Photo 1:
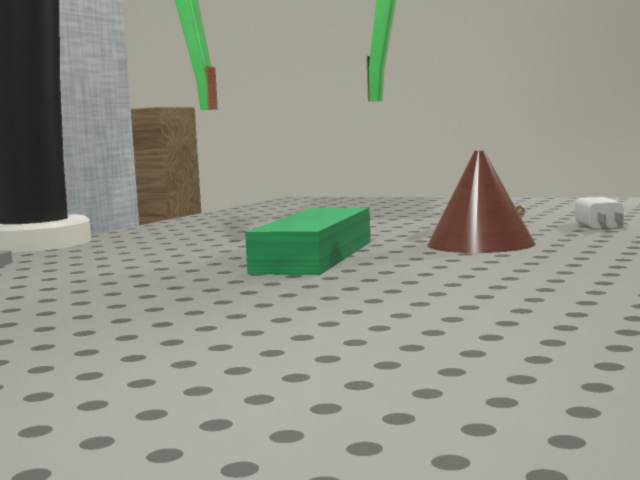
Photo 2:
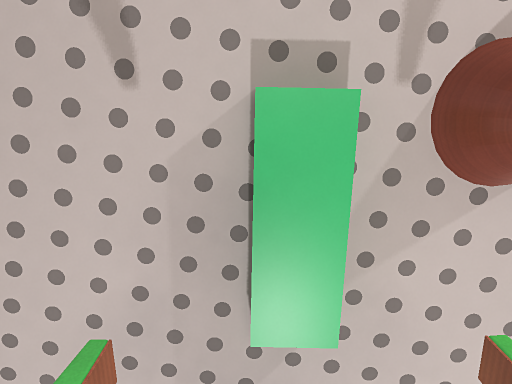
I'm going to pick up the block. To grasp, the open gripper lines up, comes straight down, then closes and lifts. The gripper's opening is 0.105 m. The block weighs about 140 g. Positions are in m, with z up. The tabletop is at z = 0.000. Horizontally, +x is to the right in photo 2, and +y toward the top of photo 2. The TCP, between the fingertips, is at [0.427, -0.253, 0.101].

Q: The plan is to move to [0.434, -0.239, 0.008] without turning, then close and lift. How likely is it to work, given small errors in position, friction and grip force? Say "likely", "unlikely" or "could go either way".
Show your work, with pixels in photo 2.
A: Open fingertips: [193, 213] and [393, 211]
Their height above the table: 0.008 m
Way in: clear.
The fingers overlap it by 0.018 m from their tips.
Width at the pads: 0.045 m
Once gripped, the pads press on it head-on.
Weight: about 140 g
Center of mass: [297, 221], 0.003 m horizontally from the middle of where it's gripped
The pads can hold that.
Answer: likely

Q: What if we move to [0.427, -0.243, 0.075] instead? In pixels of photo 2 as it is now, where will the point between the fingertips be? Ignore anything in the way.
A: [290, 282]

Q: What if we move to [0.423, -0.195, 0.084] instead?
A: [283, 150]
